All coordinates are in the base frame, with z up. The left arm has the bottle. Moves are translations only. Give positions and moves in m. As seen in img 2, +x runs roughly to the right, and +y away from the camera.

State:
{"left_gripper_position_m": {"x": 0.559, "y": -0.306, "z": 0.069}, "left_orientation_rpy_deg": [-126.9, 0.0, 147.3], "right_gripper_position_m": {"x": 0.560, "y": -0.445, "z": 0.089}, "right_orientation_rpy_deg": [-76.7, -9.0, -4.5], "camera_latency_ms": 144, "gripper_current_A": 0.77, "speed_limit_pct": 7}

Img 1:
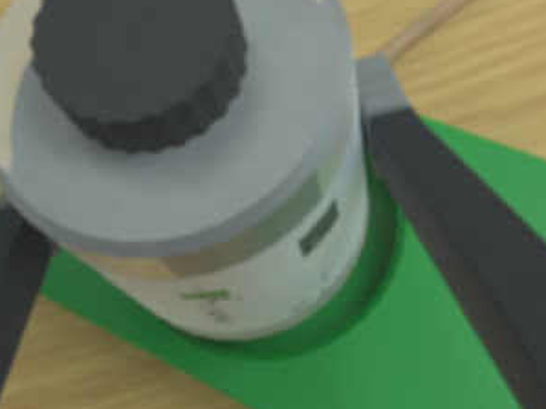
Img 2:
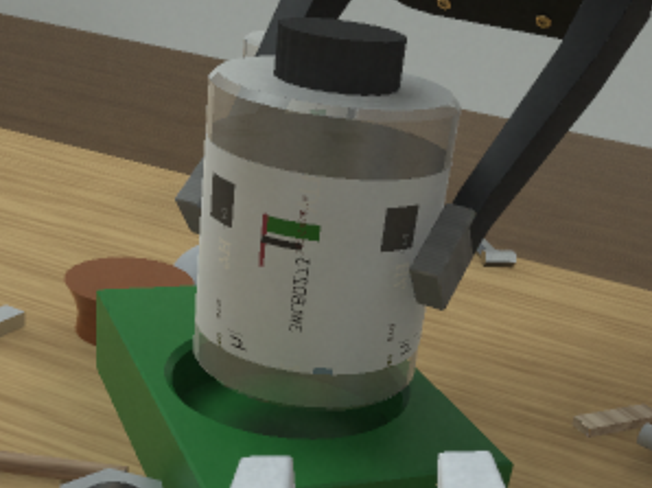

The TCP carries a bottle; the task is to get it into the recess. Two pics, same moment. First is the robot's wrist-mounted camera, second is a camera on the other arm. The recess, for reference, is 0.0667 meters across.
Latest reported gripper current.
0.77 A
